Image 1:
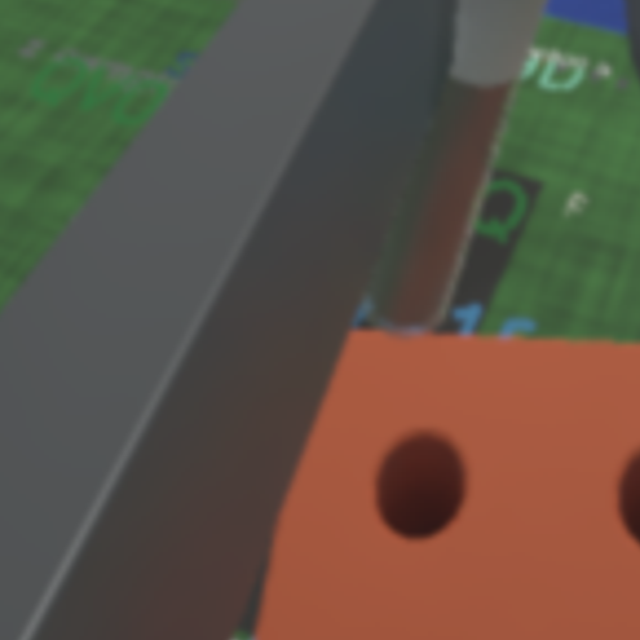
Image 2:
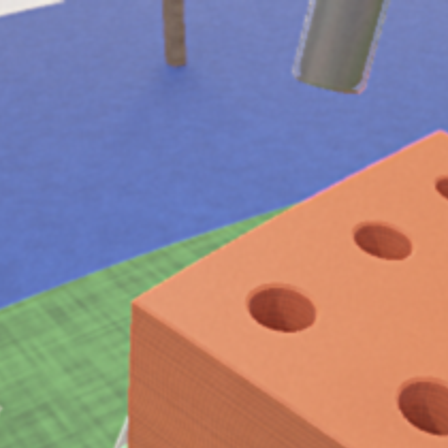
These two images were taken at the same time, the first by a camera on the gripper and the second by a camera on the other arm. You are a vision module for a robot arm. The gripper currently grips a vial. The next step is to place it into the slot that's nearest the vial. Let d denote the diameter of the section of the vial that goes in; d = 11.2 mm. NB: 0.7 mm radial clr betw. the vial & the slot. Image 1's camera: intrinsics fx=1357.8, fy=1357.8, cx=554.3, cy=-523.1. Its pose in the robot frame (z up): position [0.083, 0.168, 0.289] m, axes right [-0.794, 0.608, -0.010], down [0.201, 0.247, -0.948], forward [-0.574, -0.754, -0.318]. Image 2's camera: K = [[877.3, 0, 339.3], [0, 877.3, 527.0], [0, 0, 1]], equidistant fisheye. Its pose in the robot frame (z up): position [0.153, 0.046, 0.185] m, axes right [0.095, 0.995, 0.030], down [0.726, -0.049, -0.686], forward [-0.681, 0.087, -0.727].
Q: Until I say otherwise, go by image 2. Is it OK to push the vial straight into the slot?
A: Not yet. Tilt the vial's back end 2° to the left and 16° toward the viewer, pivoting on its leading end. Move the vial 1 mm to the right and 1 mm toward the viewer. Then push it straight in.

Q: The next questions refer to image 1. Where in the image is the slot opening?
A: (420, 483)

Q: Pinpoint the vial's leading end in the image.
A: (402, 297)

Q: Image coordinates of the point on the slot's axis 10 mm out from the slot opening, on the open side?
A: (414, 447)

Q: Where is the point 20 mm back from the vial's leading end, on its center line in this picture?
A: (435, 186)

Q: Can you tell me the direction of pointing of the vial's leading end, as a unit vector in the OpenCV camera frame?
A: [-0.24, 0.88, 0.41]

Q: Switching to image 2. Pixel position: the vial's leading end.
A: (327, 84)

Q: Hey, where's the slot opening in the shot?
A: (283, 306)

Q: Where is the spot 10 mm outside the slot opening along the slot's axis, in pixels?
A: (292, 263)

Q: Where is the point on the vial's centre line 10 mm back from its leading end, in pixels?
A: (343, 22)

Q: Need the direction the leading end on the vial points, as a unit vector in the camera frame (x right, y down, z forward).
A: [-0.25, 0.77, 0.59]

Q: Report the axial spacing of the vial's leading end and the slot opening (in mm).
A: 44 mm

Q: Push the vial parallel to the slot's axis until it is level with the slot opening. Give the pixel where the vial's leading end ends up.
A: (281, 301)

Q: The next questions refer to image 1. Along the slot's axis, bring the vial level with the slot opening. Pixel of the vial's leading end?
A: (427, 474)

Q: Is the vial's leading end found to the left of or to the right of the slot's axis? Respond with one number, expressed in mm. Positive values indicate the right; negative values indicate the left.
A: 1
